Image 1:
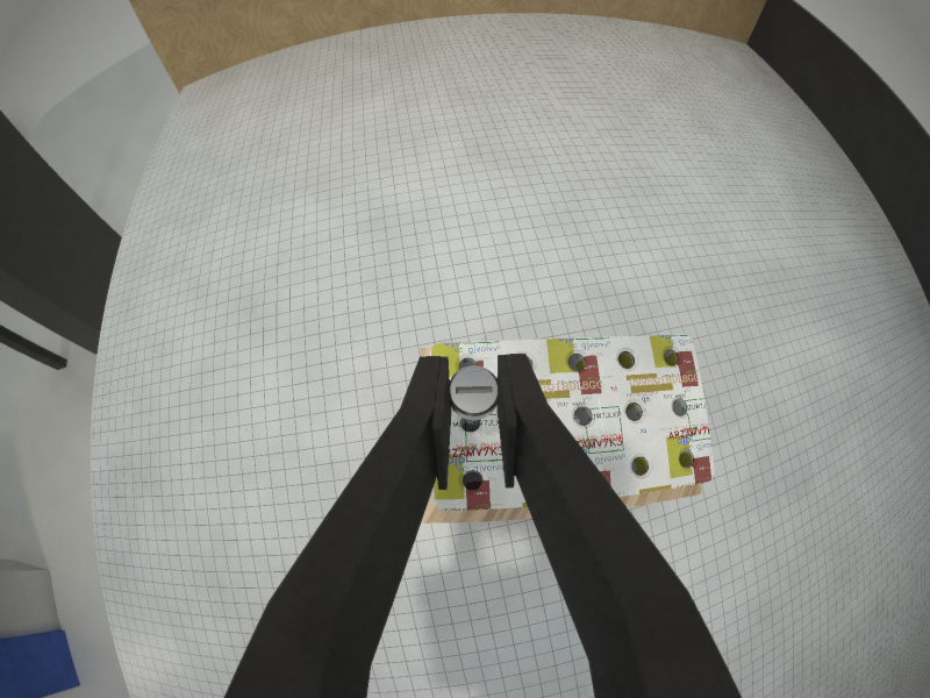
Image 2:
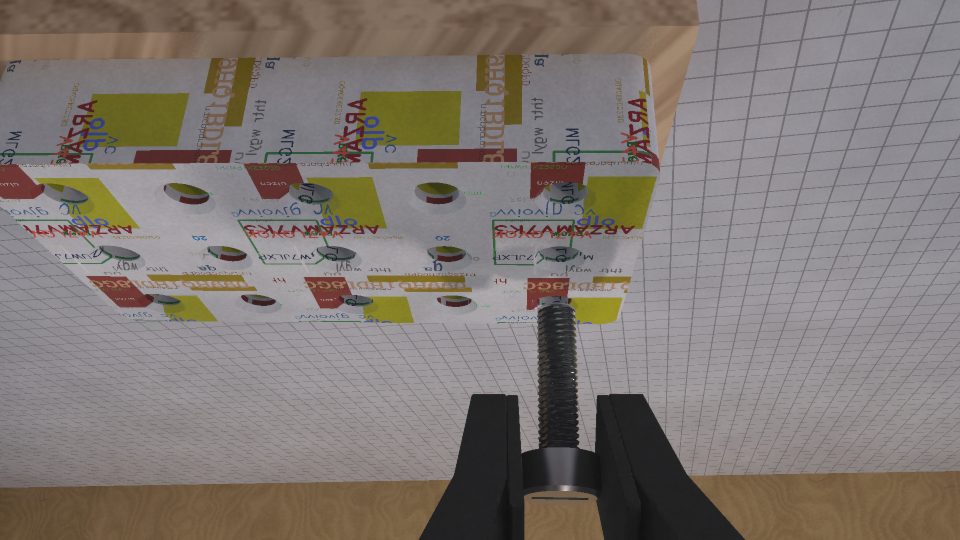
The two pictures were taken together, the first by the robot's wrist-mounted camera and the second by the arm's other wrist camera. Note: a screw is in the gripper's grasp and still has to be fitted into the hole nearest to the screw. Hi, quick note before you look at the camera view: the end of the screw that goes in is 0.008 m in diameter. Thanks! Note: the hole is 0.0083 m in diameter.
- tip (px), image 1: (472, 414)
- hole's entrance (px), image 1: (470, 421)
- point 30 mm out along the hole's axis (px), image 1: (471, 406)
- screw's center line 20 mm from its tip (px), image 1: (473, 403)
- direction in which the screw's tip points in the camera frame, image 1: [0.01, 0.34, 0.94]
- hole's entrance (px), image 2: (559, 259)
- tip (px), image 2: (556, 309)
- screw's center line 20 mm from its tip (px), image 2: (558, 404)
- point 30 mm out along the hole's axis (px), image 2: (562, 396)
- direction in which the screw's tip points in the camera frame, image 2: [0.03, -0.89, 0.45]
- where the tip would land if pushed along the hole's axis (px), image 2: (555, 261)
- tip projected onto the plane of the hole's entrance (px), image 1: (472, 419)
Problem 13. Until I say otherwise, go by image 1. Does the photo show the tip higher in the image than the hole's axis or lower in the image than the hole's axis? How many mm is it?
higher, 1 mm
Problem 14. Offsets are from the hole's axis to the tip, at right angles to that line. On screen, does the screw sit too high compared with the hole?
Yes
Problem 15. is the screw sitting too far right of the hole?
yes
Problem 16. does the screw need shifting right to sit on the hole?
no
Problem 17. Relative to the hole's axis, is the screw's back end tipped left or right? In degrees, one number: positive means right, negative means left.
0
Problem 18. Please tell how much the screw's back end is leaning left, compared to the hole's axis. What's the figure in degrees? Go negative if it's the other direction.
0
